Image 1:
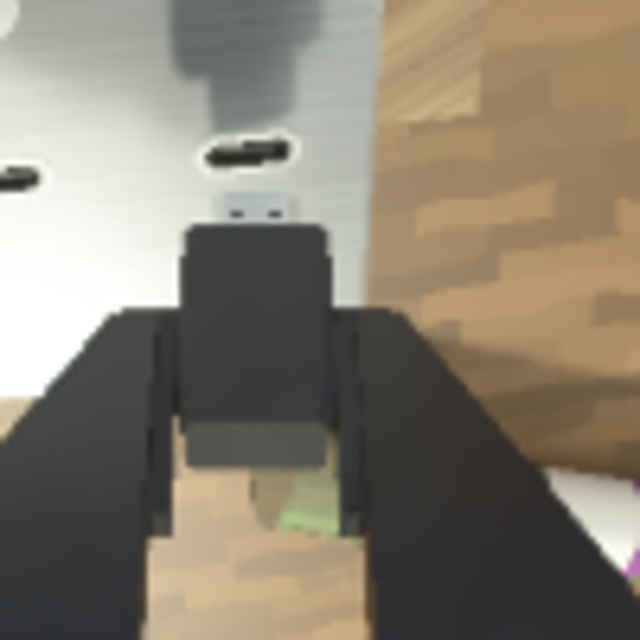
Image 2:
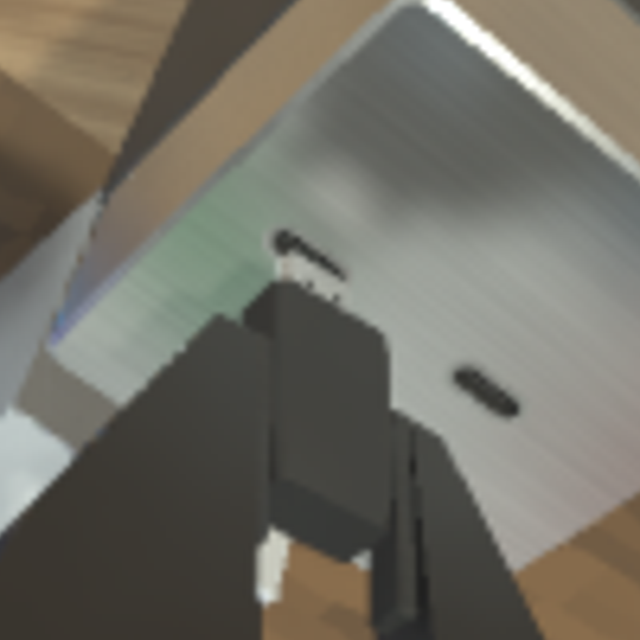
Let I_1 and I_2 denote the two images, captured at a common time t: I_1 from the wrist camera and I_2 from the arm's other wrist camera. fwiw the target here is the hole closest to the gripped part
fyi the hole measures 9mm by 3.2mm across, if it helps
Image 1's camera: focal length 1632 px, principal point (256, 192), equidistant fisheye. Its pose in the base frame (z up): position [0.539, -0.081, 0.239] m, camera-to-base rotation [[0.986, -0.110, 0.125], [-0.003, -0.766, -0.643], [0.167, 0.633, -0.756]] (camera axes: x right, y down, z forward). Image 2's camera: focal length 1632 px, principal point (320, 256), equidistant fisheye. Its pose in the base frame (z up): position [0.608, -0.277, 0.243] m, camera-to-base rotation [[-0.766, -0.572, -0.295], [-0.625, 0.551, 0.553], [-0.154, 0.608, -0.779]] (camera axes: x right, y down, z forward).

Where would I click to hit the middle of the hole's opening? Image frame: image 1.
(248, 153)
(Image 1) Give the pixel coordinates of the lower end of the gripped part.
(256, 199)
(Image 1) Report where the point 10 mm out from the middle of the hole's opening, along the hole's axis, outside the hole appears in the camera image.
(265, 218)
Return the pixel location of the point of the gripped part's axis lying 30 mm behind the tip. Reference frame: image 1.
(256, 434)
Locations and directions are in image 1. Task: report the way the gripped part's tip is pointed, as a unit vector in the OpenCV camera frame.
[0.00, -0.67, 0.74]
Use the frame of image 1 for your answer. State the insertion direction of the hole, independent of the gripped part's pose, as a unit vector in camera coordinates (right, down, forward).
[-0.17, -0.63, 0.76]
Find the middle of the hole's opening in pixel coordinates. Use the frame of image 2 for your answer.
(307, 259)
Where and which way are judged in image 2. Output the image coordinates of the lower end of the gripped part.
(314, 274)
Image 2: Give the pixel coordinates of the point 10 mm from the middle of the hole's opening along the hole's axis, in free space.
(291, 322)
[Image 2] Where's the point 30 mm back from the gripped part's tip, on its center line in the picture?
(313, 509)
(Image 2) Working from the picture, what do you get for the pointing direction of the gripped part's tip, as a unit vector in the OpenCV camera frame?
[0.00, -0.67, 0.74]
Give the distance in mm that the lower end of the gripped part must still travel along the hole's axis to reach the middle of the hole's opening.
5 mm
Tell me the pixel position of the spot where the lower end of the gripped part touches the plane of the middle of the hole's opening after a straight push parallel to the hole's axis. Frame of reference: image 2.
(321, 247)
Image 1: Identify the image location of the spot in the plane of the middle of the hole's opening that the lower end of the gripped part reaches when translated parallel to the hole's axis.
(248, 171)
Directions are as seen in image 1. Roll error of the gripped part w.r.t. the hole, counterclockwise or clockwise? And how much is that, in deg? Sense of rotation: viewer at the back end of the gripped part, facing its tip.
0.0°
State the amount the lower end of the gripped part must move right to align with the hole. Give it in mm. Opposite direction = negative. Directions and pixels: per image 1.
0
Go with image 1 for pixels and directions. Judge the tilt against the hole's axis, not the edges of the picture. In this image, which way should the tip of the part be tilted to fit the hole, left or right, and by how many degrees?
Left, 9.8 degrees
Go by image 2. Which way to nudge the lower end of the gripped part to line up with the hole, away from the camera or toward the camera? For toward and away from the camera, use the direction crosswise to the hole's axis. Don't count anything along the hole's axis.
away
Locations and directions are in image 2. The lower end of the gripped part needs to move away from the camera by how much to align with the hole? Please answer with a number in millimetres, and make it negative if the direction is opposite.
+2
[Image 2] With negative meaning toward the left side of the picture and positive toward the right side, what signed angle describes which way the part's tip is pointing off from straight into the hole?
-9.5°
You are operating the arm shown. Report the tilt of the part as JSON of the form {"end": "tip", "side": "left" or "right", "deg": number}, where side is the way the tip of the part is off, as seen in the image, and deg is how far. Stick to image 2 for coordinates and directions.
{"end": "tip", "side": "left", "deg": 9.5}
